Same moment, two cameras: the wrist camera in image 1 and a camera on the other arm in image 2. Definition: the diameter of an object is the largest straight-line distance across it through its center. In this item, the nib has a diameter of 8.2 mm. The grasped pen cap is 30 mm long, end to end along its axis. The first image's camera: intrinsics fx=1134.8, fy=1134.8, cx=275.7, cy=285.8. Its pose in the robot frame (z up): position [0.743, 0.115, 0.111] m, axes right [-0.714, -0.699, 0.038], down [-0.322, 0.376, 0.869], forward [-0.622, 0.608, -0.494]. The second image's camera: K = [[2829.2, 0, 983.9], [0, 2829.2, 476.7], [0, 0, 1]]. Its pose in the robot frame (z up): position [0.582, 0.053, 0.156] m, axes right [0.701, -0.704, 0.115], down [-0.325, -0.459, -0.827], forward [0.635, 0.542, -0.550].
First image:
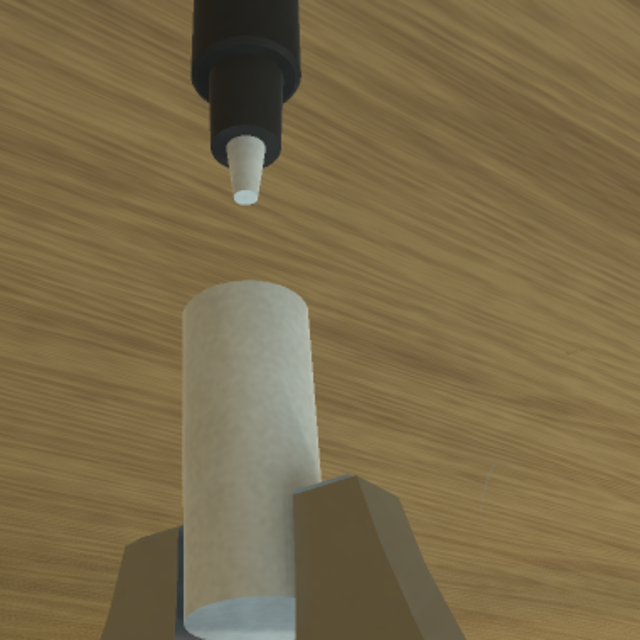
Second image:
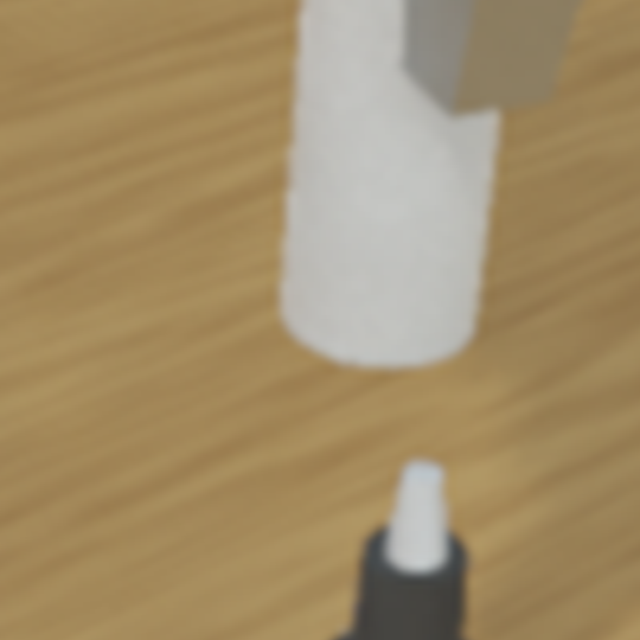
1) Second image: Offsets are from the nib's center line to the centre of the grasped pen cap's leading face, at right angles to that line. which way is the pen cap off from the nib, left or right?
left

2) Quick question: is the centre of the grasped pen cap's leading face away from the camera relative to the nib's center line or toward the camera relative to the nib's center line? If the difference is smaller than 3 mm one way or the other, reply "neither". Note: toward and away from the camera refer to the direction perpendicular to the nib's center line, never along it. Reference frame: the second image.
neither

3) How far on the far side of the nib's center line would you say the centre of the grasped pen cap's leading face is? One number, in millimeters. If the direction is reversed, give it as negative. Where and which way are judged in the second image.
0.6

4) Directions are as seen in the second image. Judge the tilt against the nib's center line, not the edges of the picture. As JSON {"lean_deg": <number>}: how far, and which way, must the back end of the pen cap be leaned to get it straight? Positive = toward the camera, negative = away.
{"lean_deg": -2}

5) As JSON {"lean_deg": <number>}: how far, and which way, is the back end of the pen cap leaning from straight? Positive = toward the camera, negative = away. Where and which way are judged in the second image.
{"lean_deg": 2}
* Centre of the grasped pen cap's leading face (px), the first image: (245, 313)
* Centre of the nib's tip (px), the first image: (245, 197)
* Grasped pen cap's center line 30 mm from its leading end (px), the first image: (257, 615)
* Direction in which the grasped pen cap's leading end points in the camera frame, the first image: [-0.05, -0.82, 0.56]
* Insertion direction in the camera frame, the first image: [-0.01, -0.83, 0.56]
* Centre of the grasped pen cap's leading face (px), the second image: (378, 317)
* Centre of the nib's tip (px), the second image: (423, 473)
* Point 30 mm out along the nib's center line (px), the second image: (463, 70)
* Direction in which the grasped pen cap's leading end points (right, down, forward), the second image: [-0.20, 0.81, 0.55]
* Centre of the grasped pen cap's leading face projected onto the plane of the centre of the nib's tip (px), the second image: (365, 463)
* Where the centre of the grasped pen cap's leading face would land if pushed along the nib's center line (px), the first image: (245, 221)
